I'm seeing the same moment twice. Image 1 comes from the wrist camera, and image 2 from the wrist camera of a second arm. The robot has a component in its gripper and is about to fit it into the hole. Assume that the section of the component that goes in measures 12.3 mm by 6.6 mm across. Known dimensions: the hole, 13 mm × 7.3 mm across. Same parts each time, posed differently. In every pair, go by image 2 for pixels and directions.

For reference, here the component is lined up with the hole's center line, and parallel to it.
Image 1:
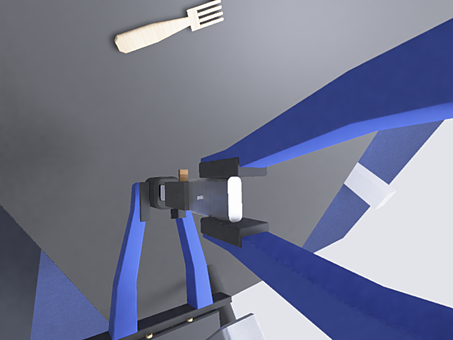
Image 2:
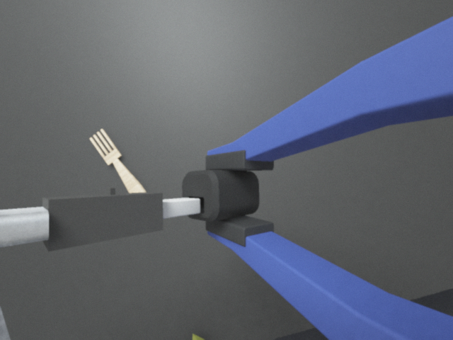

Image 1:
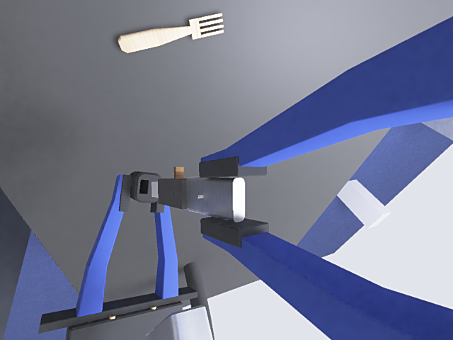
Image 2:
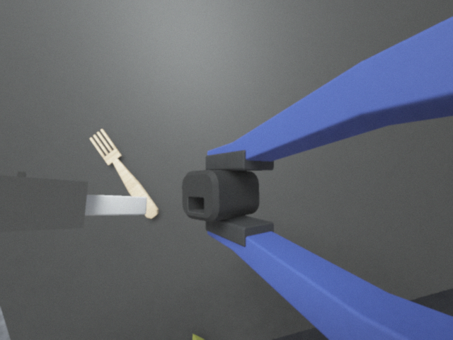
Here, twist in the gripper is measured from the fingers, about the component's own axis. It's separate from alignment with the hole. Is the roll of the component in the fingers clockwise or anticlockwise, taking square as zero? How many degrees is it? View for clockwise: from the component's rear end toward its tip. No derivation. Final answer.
0°
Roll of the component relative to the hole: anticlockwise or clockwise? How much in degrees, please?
Anticlockwise, 6°
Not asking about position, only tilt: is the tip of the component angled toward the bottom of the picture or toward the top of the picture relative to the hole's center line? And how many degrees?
Down, 6°
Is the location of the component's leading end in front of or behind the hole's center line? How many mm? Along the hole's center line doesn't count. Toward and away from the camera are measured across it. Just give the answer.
Behind, 0.2 mm
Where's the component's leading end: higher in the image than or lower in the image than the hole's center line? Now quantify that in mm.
Higher, 1.8 mm
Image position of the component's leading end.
(140, 206)
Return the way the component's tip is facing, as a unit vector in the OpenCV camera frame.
[0.74, 0.11, 0.66]
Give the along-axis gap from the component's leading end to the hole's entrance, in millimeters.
26.4 mm

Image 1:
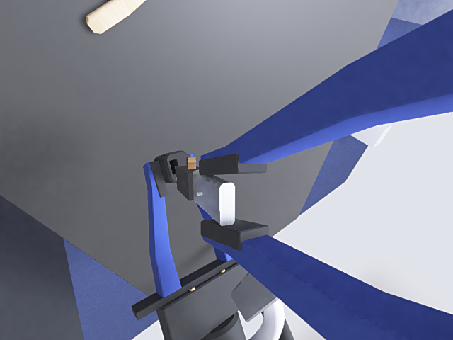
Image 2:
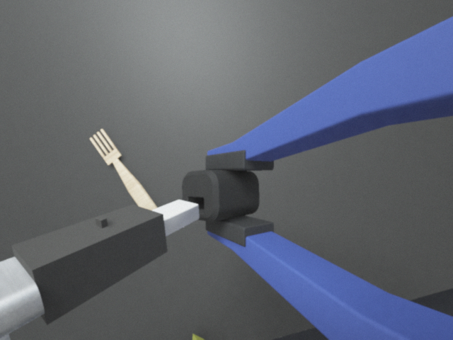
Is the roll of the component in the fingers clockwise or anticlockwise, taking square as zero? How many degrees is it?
Anticlockwise, 4°
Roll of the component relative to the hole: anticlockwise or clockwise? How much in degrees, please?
Clockwise, 9°
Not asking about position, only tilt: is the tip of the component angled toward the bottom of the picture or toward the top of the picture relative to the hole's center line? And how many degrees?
Up, 14°
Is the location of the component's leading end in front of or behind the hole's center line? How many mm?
In front, 5.6 mm
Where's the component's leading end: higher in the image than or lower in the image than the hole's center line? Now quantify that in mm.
Lower, 1.4 mm
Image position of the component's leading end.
(189, 208)
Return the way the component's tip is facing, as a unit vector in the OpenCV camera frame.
[0.58, -0.20, 0.79]
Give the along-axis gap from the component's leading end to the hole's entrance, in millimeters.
7.6 mm
